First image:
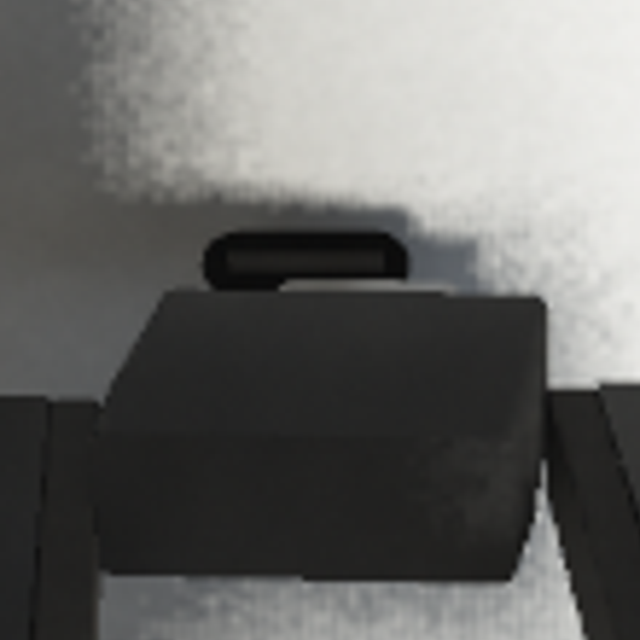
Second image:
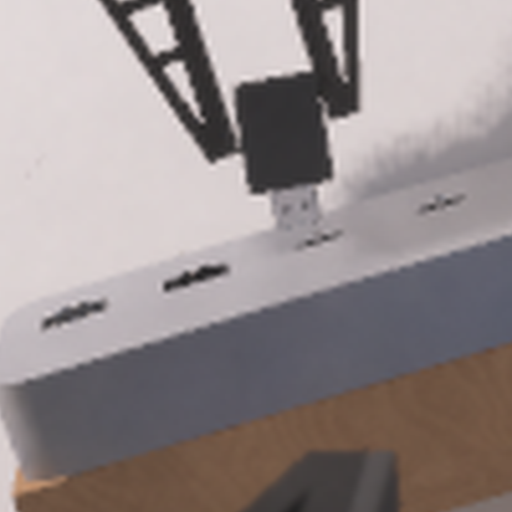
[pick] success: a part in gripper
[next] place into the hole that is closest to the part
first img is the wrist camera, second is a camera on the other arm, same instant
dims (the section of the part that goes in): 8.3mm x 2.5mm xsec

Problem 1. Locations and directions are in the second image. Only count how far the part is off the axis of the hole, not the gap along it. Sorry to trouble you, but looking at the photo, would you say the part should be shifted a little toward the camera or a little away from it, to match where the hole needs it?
toward
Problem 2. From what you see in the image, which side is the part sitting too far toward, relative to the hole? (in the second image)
The left
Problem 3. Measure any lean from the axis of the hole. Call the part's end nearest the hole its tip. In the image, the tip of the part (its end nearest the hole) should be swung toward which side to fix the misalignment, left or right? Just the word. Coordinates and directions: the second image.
right
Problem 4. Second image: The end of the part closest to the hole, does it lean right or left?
It leans left.
